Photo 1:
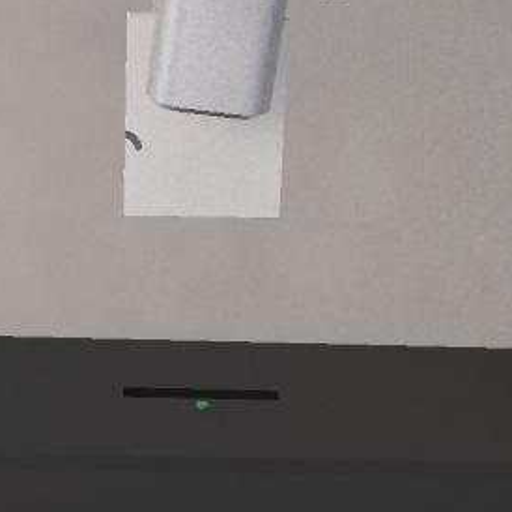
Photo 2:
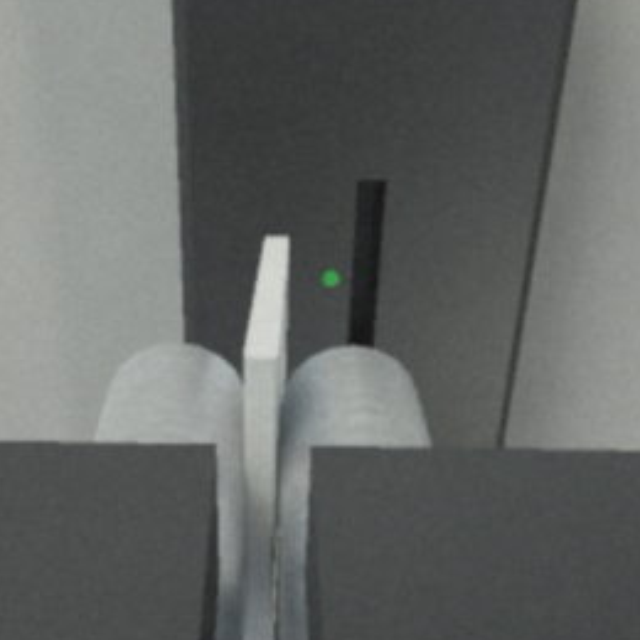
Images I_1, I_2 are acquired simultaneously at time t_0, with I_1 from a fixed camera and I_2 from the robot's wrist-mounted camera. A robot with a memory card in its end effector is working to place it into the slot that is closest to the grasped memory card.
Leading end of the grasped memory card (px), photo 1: (201, 214)
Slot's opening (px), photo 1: (201, 393)
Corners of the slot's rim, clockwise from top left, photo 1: (123, 387), (278, 390), (279, 400), (123, 396)
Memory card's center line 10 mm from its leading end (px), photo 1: (203, 154)
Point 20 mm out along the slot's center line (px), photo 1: (206, 281)
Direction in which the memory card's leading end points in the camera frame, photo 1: [-0.03, 0.87, 0.50]
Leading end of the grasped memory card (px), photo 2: (274, 359)
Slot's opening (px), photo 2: (365, 278)
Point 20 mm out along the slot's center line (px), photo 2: (381, 326)
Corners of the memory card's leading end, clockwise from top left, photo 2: (266, 236), (288, 237), (282, 466), (263, 465)
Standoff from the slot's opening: 36.2 mm
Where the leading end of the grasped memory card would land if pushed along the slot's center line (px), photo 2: (273, 263)
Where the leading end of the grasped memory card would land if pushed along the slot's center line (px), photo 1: (192, 426)
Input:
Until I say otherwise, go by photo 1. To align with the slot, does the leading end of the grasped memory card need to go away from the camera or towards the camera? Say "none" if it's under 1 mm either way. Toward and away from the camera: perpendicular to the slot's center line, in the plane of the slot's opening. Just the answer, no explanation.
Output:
Away
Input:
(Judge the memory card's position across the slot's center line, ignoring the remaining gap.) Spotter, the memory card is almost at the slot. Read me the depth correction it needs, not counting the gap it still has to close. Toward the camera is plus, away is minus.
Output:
-12.7 mm
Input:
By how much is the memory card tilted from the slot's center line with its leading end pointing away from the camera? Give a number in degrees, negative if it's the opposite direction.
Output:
2
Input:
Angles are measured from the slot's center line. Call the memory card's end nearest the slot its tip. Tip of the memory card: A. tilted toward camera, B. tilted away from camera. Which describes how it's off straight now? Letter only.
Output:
B
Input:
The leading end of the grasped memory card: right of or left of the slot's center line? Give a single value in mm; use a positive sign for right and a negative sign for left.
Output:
-1.2
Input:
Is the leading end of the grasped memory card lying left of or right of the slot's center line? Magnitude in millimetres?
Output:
1.2 mm left
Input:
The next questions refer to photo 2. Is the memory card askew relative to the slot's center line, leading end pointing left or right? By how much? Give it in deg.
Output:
2° right
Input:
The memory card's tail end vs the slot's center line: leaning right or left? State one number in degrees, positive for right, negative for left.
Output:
-2
